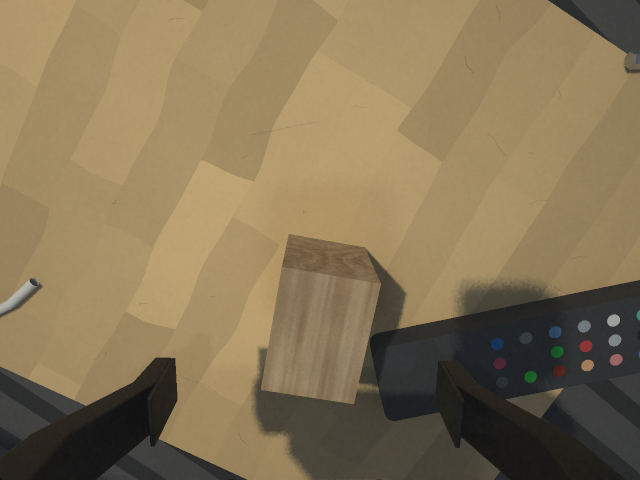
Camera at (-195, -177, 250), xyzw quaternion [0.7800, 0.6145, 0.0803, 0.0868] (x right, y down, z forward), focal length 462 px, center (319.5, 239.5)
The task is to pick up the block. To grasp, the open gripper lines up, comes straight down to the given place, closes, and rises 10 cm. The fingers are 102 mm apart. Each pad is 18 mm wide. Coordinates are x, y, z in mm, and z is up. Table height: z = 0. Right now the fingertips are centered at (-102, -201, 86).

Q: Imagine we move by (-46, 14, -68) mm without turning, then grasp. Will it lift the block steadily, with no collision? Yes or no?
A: No
